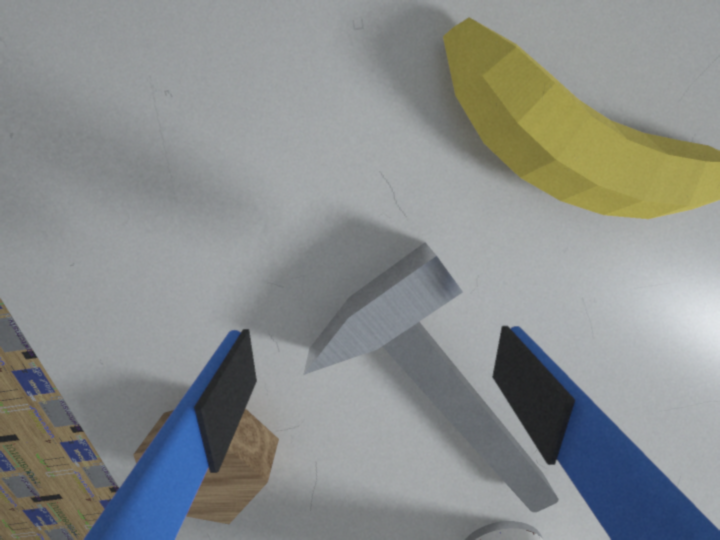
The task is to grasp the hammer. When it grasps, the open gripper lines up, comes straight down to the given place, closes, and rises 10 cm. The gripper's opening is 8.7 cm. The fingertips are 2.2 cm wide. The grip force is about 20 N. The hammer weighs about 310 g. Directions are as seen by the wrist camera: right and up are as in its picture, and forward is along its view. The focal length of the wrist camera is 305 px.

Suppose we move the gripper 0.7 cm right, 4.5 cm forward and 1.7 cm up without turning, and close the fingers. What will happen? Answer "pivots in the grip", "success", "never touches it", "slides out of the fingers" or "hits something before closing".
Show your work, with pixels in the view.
Open fingertips: (297, 295) and (469, 293)
Their height above the table: 0.9 cm
Way in: clear.
The fingers overlap it by 1.4 cm from their tips.
Width at the pads: 5.3 cm
Once gripped, the pads press on it head-on.
Weight: about 310 g
Center of mass: (397, 322), 1.4 cm horizontally from the middle of where it's gripped
The pads can hold that.
Answer: success
